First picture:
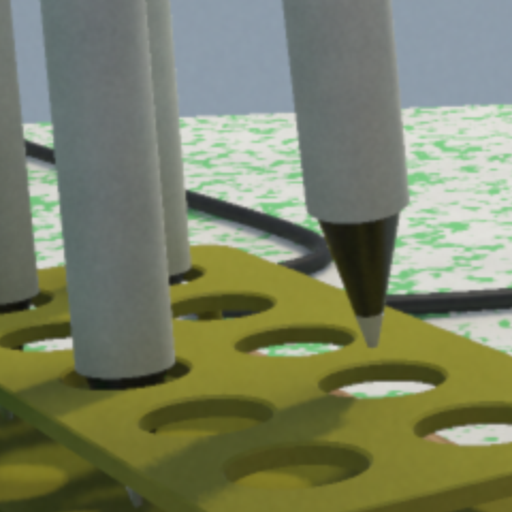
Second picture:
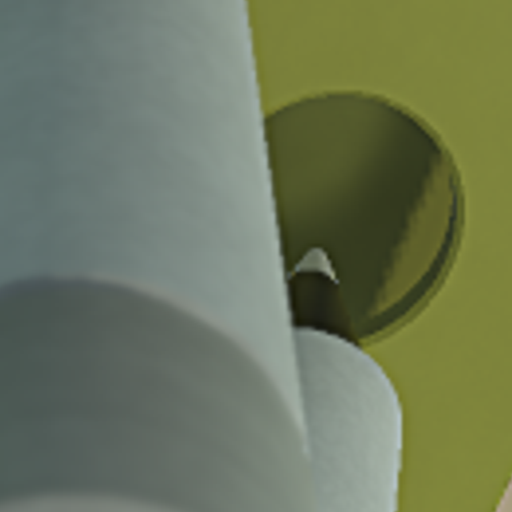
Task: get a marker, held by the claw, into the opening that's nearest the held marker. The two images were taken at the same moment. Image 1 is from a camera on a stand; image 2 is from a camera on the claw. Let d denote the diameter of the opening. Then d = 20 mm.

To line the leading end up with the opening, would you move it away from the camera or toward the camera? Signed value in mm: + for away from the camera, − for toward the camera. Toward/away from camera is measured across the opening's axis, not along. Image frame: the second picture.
0.4

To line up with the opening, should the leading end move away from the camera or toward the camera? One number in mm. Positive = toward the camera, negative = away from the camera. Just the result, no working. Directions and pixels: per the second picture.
-0.4
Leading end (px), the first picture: (372, 346)
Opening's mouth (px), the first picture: (381, 378)
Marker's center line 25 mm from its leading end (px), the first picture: (357, 195)
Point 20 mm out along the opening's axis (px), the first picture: (374, 253)
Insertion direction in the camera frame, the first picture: [0.03, 0.96, 0.27]
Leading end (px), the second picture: (315, 258)
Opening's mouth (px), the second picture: (328, 228)
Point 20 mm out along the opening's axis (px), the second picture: (349, 346)
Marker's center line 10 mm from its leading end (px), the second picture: (305, 327)
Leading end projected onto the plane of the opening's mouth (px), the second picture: (310, 227)
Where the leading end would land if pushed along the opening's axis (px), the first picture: (374, 380)

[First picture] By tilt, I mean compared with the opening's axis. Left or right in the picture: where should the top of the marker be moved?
Right
